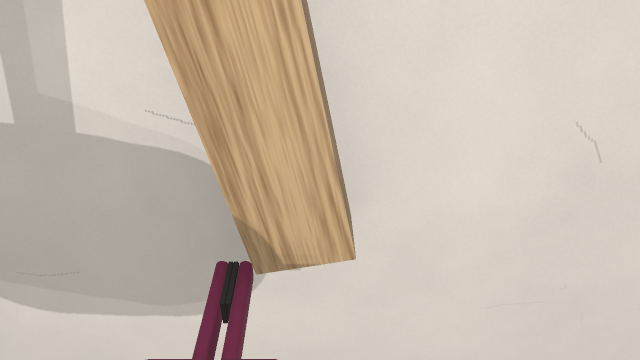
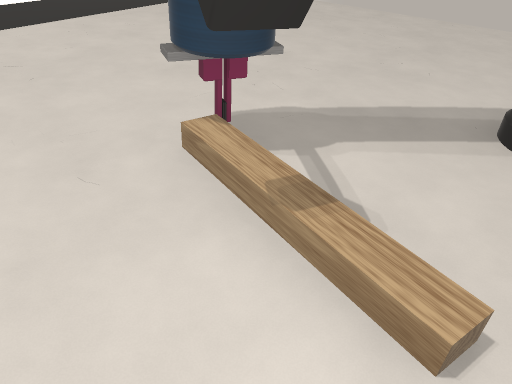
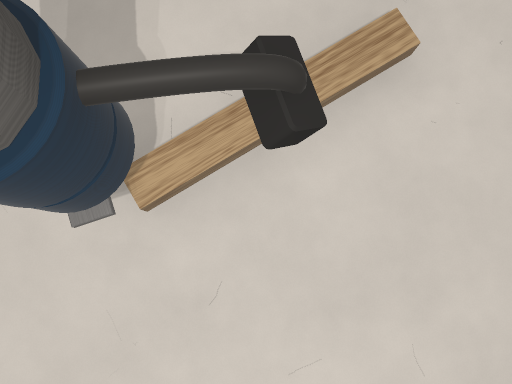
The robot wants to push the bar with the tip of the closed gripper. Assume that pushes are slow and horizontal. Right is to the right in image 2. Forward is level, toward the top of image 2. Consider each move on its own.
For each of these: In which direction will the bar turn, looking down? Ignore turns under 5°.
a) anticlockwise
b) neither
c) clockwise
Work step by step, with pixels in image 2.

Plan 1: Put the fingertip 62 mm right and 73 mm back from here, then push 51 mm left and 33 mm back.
Center of mass: (291, 203)
Path: (311, 171) to (229, 198)
Looking along the push, its line passes 23 mm right of the center of mass.
Pushing on the right turns it counterclockwise.
Answer: a

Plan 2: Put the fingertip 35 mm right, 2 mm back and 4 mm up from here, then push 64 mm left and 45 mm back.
Center of mass: (291, 203)
Path: (267, 118) to (176, 141)
Looking along the push, its line passes 95 mm right of the center of mass.
Pushing on the right turns it counterclockwise.
Answer: a

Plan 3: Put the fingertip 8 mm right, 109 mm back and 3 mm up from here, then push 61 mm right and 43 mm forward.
Center of mass: (291, 203)
Path: (223, 196) to (320, 162)
Looking along the push, its line passes 23 mm left of the center of mass.
Pushing on the left turns it clockwise.
Answer: c
